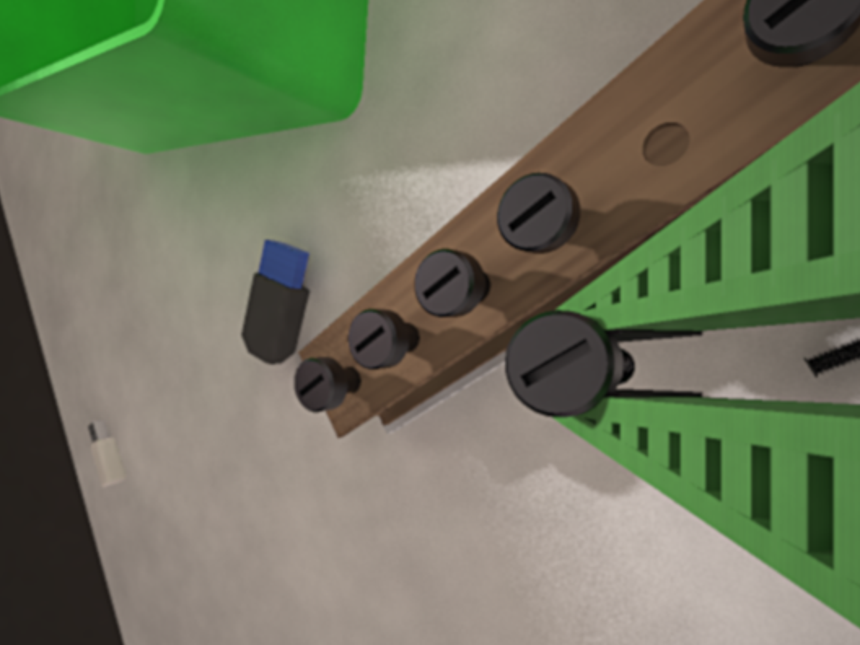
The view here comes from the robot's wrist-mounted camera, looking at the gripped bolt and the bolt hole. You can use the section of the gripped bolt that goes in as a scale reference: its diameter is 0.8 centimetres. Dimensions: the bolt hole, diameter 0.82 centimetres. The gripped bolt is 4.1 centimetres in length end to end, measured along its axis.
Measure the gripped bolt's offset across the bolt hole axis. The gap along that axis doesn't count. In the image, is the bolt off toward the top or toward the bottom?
Bottom
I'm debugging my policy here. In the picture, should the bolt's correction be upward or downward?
Upward
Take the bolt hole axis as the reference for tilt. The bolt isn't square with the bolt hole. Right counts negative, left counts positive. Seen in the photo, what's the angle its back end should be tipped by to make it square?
2°
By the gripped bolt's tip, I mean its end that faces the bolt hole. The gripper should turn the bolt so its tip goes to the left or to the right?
So the tip goes to the right.
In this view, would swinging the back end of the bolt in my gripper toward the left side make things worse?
No
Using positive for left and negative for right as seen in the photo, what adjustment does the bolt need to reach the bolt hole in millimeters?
-5.9 mm
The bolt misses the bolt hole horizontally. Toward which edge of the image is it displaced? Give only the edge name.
left
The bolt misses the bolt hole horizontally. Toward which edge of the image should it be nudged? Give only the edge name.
right
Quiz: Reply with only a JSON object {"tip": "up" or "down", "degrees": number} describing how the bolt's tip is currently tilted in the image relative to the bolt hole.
{"tip": "down", "degrees": 5}
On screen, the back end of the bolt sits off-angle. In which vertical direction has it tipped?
Up
